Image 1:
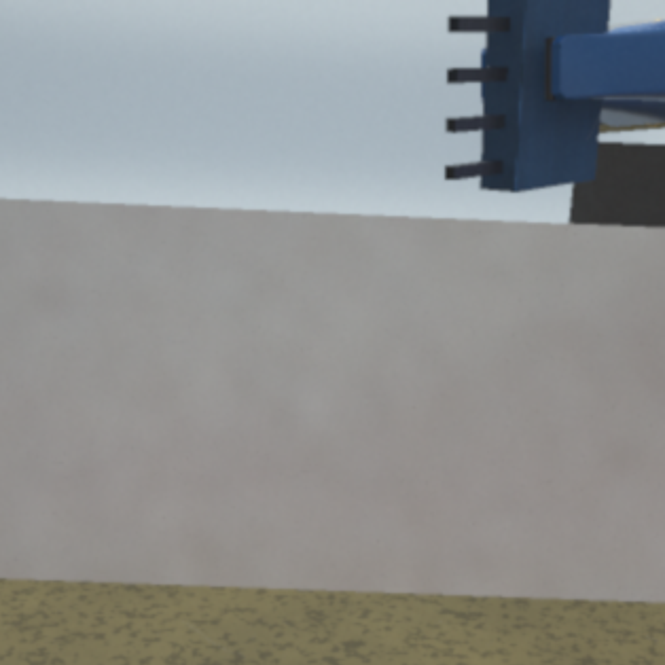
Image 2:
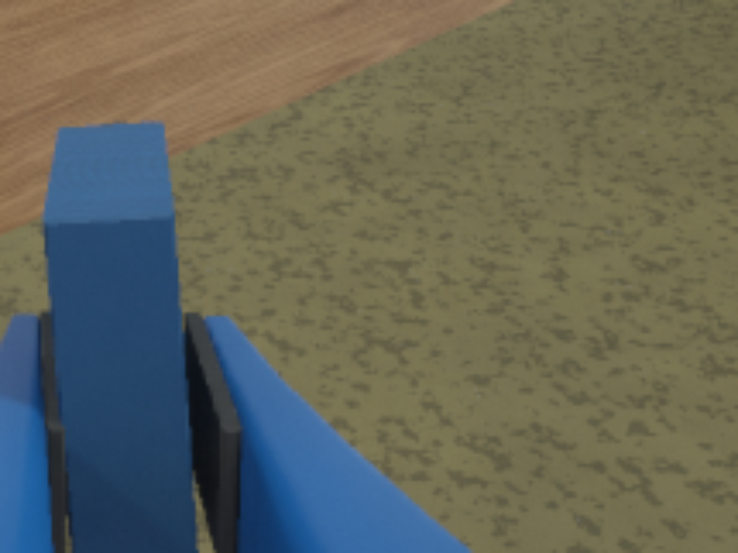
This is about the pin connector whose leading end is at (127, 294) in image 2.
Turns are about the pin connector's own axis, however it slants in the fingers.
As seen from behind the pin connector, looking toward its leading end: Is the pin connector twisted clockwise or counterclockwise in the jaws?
Counterclockwise
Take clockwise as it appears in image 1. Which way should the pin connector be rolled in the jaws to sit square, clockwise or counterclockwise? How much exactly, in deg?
Counterclockwise, 5°
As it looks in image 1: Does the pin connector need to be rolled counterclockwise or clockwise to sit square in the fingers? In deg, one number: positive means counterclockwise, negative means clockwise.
+5
